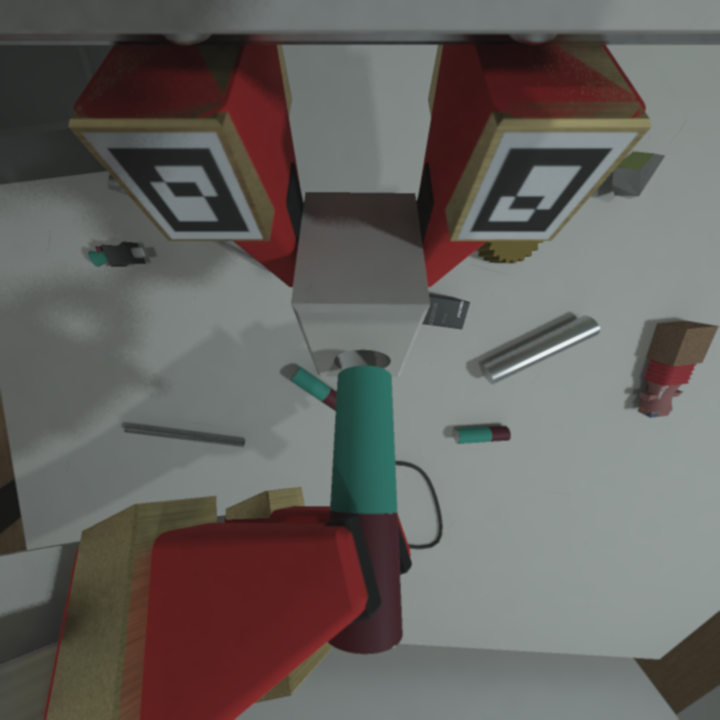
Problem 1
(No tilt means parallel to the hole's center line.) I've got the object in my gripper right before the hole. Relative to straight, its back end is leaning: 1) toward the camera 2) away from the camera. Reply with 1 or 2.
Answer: 1
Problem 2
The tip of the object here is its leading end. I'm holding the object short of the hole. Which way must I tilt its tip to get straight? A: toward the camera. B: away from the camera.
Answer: A
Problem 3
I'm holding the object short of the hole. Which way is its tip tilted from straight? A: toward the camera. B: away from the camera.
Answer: B
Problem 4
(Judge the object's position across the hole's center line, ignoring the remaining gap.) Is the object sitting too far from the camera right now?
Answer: No
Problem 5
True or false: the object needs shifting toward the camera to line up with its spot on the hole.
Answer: False
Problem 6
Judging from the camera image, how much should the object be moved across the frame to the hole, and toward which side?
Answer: 1 mm toward the left
